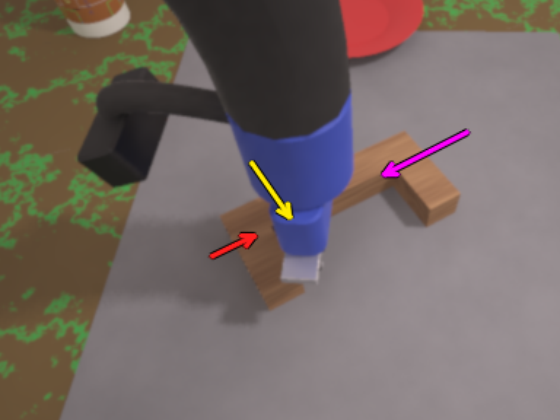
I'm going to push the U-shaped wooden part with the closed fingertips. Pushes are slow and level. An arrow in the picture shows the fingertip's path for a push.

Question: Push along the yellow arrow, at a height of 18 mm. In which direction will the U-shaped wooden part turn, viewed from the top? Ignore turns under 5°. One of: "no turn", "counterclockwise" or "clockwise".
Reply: counterclockwise
